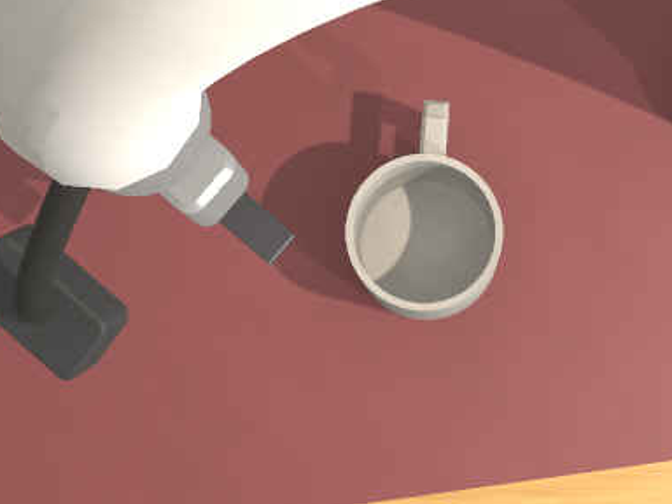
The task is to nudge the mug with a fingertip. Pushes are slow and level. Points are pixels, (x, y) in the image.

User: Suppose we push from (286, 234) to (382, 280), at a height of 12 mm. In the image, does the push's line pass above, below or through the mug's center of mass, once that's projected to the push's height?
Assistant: Below it

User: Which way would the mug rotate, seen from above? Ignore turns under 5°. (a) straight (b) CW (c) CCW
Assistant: c
